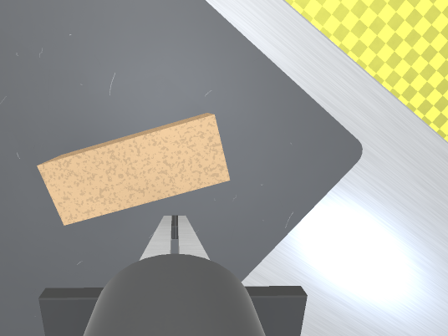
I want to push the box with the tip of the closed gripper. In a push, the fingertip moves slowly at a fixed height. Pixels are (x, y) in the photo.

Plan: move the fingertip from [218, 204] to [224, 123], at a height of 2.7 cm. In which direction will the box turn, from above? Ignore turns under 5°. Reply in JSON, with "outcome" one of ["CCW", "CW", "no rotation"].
{"outcome": "CCW"}
